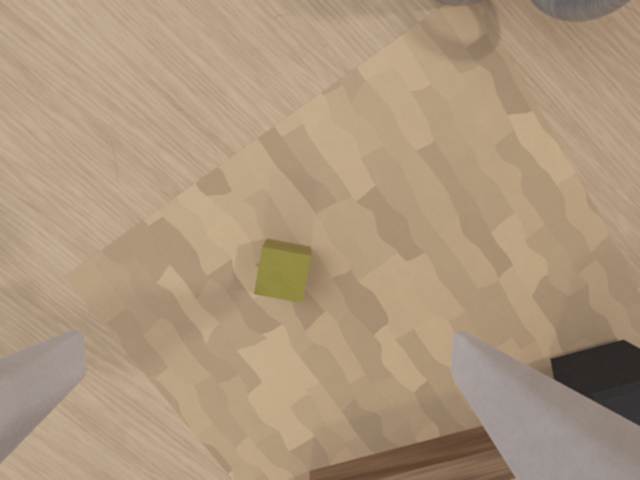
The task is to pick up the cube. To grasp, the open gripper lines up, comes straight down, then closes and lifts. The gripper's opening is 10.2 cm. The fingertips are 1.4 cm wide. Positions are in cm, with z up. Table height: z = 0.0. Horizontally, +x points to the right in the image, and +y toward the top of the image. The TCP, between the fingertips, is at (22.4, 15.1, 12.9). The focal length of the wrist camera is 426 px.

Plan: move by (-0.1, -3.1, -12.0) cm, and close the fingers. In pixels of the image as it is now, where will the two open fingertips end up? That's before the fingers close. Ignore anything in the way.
(197, 312) and (377, 313)

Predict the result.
The fingers miss it, and close on air.

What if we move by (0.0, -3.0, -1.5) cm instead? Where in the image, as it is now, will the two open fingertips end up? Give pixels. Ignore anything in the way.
(117, 420) and (432, 419)

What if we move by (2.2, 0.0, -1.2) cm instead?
(179, 335) and (511, 335)

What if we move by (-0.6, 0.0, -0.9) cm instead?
(79, 339) and (420, 339)

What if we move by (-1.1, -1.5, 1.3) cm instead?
(21, 431) and (424, 429)

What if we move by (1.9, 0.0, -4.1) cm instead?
(194, 304) and (466, 305)

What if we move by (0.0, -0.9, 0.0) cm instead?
(88, 383) and (450, 383)

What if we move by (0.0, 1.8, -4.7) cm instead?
(145, 252) and (413, 254)
